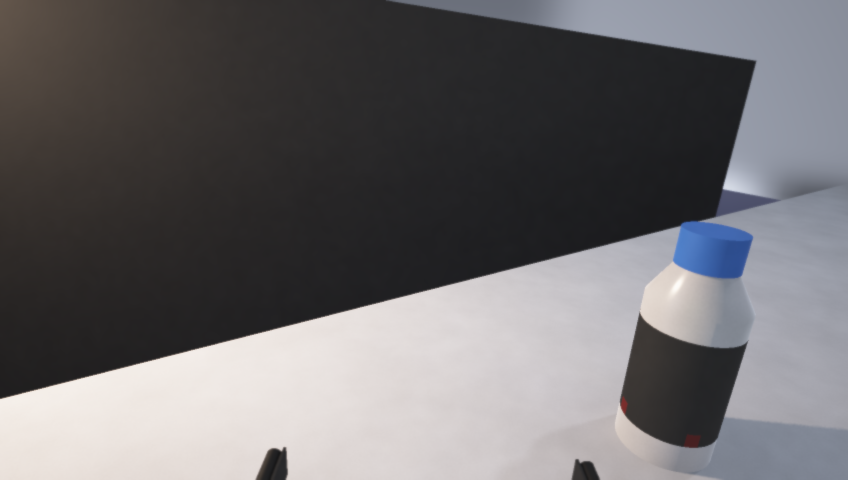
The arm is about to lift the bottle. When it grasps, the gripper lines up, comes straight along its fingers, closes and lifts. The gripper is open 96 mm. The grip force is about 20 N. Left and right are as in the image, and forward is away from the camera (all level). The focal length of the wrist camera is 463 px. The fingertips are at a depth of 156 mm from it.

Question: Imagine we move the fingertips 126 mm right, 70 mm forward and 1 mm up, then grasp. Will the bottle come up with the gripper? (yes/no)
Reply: yes

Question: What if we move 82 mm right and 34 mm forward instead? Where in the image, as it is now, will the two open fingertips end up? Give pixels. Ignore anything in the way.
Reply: (511, 403) and (744, 413)
